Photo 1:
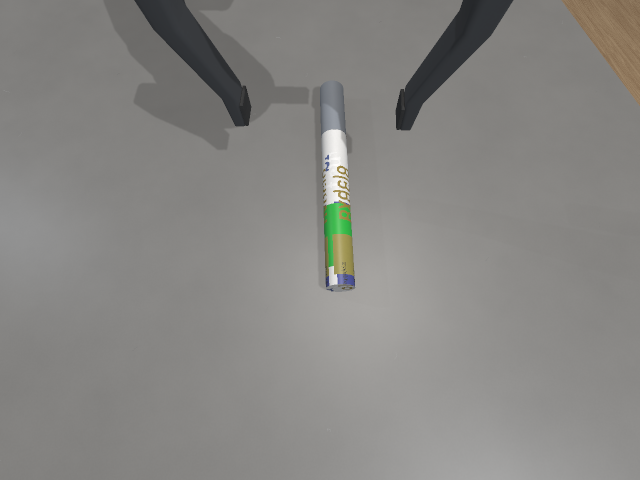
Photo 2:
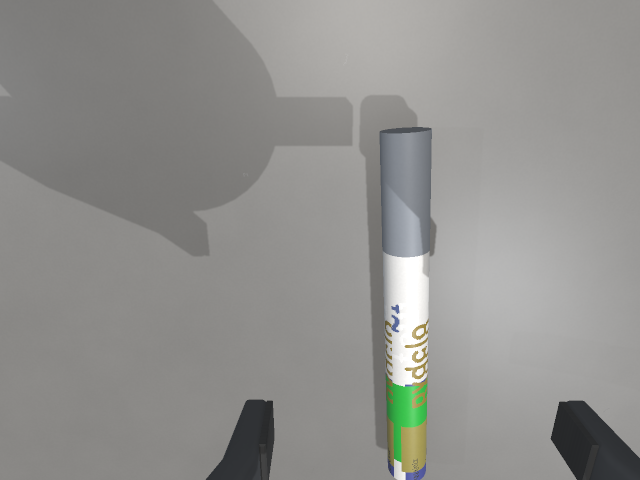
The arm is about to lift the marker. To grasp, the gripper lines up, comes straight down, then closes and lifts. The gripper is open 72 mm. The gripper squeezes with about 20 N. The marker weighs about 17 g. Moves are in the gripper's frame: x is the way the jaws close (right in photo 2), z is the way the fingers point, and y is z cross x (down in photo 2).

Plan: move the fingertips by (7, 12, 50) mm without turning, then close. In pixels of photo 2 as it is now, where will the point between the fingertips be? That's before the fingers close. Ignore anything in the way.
(404, 346)

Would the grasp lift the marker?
Yes.
